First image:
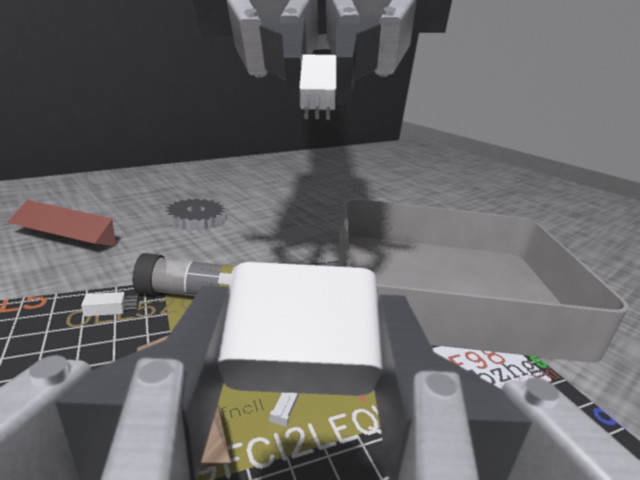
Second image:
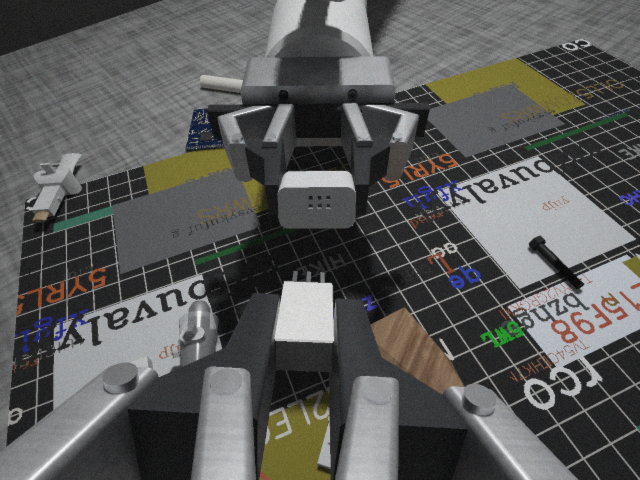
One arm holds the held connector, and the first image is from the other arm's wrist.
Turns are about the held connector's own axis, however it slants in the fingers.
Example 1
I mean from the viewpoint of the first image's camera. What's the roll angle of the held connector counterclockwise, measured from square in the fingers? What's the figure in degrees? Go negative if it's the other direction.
-2
